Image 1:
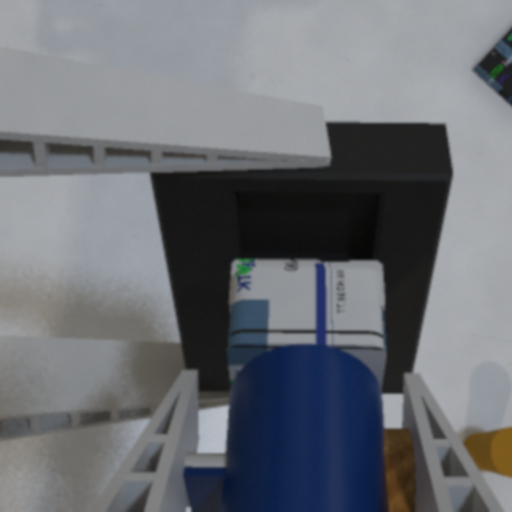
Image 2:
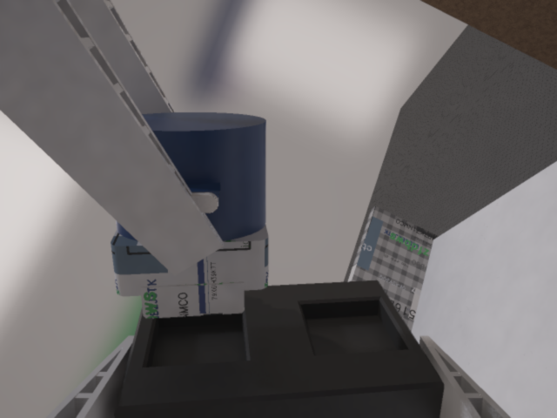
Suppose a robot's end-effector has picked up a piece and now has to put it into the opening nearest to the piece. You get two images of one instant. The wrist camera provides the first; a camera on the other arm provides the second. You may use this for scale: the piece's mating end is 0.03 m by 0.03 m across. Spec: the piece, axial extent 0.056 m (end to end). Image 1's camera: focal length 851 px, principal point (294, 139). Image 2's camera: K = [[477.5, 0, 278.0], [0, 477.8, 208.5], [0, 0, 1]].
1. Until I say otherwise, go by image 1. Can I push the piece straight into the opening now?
Yes. It's lined up and straight, so guide it straight in.
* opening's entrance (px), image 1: (306, 239)
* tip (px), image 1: (306, 299)
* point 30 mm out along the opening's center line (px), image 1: (306, 358)
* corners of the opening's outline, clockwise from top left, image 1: (234, 194), (380, 196), (371, 280), (241, 278)
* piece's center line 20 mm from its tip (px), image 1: (305, 385)
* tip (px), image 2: (196, 291)
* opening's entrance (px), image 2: (198, 332)
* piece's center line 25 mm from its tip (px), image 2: (192, 221)
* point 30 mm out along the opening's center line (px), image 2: (194, 253)
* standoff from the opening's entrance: 15.9 mm
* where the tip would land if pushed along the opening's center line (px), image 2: (198, 332)
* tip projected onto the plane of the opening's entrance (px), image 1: (306, 239)
